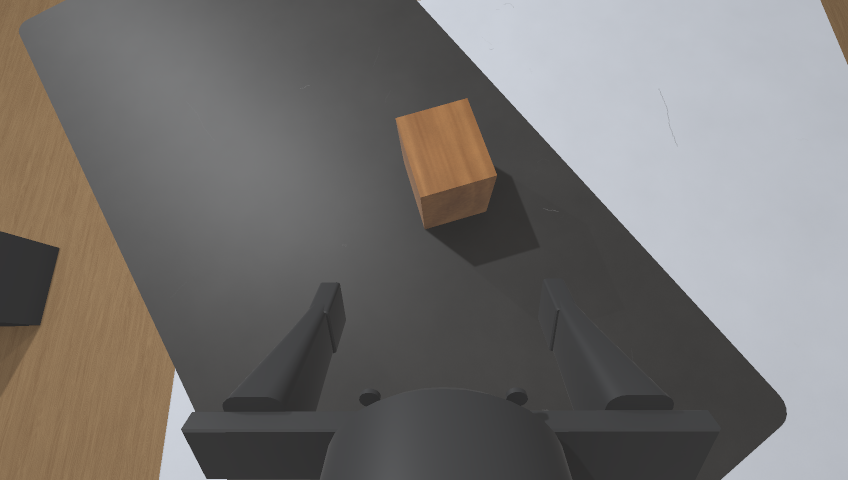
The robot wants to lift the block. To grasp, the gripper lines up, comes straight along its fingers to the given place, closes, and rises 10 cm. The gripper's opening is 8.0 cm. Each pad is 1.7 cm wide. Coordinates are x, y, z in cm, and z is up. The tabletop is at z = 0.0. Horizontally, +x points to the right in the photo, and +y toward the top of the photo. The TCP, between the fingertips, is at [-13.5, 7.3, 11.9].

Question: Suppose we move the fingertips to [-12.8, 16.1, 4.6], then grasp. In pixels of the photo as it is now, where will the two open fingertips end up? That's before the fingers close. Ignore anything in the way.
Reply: [387, 183] and [510, 179]

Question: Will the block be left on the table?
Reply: No.
